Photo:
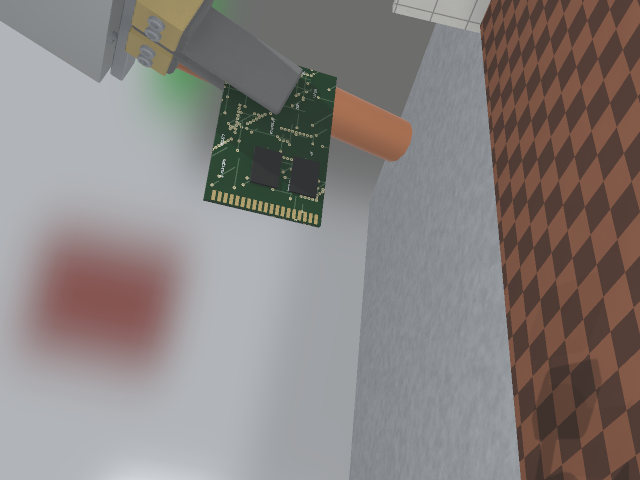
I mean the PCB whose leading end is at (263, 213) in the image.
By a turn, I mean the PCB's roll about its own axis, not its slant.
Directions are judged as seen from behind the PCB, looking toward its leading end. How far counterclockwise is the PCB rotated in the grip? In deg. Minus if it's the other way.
-3
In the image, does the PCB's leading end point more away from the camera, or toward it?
toward
